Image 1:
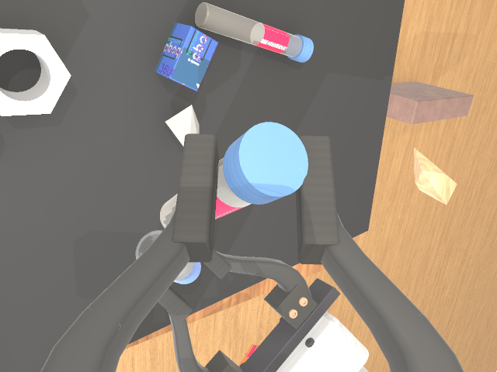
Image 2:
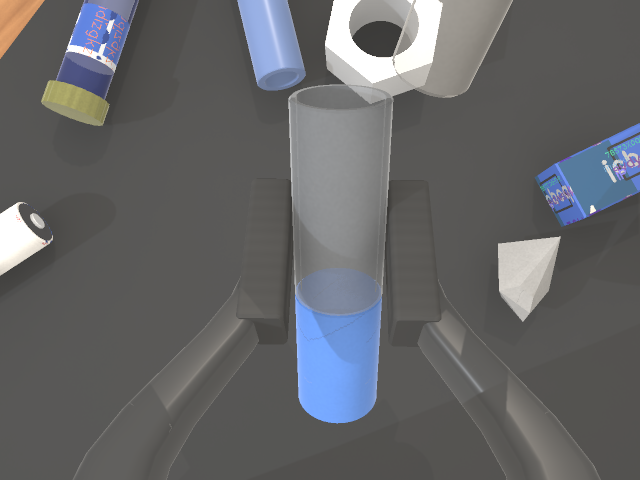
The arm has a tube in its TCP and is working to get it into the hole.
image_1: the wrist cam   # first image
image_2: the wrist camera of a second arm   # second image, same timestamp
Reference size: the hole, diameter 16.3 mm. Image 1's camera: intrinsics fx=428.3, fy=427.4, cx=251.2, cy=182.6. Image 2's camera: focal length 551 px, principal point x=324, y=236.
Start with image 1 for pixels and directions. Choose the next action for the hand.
Tilt the tube's back end 24° left and 2° up in the image, pivoting on its tip. Move the tube 8 mm left and 15 mm down in the image. Then slide it straight in.

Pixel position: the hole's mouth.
x=157, y=252

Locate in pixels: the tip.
x=177, y=216

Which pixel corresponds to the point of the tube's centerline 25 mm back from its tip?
x=193, y=206

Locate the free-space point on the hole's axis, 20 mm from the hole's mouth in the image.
x=146, y=245

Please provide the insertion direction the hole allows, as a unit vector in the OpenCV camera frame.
[0.01, 0.28, 0.96]

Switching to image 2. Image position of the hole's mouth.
x=340, y=96

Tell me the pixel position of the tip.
x=429, y=75

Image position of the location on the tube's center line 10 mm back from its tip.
x=451, y=24

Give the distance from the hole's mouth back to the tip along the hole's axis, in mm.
3

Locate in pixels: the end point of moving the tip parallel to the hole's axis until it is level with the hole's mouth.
x=427, y=91

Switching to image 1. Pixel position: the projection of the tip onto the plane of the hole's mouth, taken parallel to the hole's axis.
x=178, y=217

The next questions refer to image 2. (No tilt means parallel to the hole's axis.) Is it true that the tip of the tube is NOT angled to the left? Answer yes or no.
no
